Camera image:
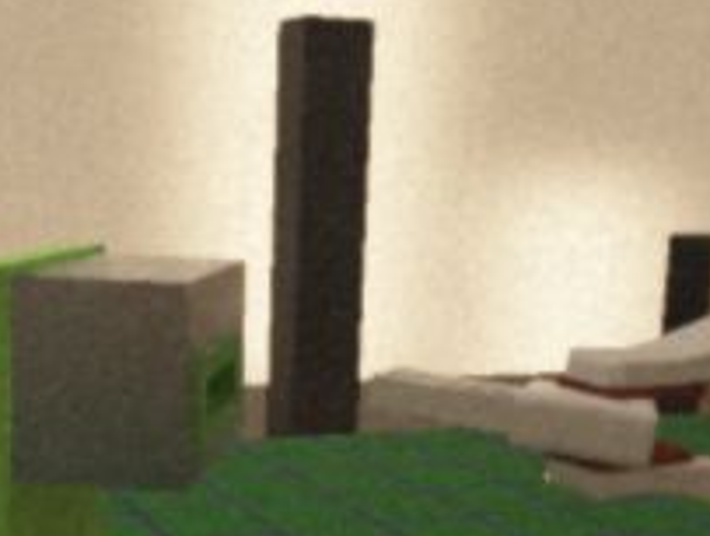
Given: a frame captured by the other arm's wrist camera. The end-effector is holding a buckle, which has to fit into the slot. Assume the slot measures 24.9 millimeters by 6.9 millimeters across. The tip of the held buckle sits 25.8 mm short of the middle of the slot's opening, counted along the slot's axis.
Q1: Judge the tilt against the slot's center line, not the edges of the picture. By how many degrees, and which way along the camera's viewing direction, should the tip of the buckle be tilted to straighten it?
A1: 5° toward the camera
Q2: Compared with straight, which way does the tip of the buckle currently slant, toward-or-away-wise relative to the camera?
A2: Away from the camera
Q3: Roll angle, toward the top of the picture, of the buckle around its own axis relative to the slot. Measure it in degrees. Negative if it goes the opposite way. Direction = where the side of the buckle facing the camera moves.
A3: 5
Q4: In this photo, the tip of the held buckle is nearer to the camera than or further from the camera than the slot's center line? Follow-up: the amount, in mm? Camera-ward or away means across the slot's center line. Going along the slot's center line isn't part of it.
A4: Hard to tell from this view: somewhere between 5.0 mm further and 18.0 mm further. A closer look or another angle would help.
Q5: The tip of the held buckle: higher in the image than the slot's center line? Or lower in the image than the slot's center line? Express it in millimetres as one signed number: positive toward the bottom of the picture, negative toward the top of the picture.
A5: -1.9
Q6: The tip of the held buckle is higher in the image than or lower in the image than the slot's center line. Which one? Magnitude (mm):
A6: 1.9 mm higher
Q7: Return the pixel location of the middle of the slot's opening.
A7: (222, 388)
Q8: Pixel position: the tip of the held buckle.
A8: (382, 386)
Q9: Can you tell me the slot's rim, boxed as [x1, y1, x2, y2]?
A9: [205, 357, 236, 422]
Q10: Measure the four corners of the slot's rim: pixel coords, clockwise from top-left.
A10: (206, 379), (236, 357), (235, 396), (205, 422)
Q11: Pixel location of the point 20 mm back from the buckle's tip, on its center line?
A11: (499, 406)
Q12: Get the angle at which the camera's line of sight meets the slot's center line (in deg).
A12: 79
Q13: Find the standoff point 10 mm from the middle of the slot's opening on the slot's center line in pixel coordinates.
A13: (281, 391)
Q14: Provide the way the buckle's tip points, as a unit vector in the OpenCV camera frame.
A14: [-0.95, -0.18, 0.25]
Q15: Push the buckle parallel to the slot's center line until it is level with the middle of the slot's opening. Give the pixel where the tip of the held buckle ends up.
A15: (232, 377)
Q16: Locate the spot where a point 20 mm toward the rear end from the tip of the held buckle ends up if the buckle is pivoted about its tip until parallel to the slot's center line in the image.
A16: (501, 393)
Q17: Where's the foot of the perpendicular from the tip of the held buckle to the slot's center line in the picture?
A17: (377, 397)
